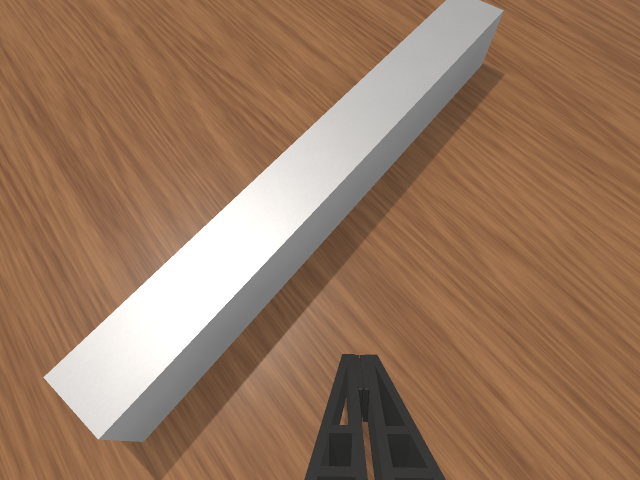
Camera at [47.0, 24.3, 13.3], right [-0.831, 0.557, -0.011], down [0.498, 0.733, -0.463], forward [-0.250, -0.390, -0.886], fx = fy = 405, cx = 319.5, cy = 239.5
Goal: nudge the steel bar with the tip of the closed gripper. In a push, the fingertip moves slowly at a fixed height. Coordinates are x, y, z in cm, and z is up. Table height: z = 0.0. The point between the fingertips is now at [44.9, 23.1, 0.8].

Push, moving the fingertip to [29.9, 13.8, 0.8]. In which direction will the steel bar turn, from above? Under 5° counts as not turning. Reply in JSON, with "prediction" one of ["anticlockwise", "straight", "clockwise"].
{"prediction": "straight"}

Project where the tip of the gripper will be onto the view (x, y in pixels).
[496, 23]
